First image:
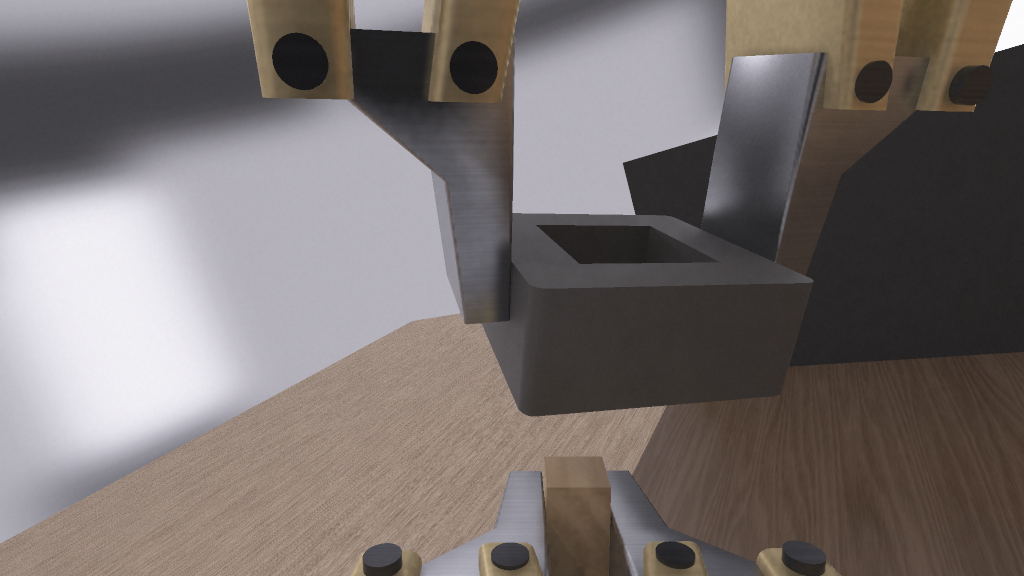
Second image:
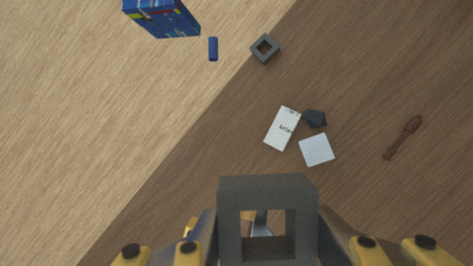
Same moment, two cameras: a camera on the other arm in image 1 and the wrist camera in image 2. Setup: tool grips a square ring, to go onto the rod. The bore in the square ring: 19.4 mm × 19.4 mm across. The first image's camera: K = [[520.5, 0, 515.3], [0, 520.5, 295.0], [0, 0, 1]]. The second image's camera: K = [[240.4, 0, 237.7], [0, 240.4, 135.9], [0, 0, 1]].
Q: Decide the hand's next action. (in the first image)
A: Swing the square ring's rear end 6 degrees to the left and 10 degrees away from the viewer, pivoting on its leading end. Twist it 15 degrees clockwise, as seen from its rear end. Move the square ring 4.2 mm to the left and 4.7 mm toward the viewer. Then push it straight on.
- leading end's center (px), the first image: (605, 342)
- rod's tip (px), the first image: (575, 471)
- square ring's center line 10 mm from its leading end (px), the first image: (614, 280)
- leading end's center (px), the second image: (262, 214)
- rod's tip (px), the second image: (247, 210)
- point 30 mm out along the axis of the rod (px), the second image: (250, 231)
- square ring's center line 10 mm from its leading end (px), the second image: (265, 227)
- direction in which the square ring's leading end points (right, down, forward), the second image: [-0.04, -0.15, 0.99]
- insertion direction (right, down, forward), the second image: [0.00, 0.05, 1.00]
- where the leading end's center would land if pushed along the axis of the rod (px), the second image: (258, 204)
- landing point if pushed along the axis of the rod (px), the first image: (603, 457)
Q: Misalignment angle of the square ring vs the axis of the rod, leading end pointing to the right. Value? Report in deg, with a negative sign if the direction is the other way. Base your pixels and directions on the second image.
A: -2
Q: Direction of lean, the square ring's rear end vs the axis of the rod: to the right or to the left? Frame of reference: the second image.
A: right
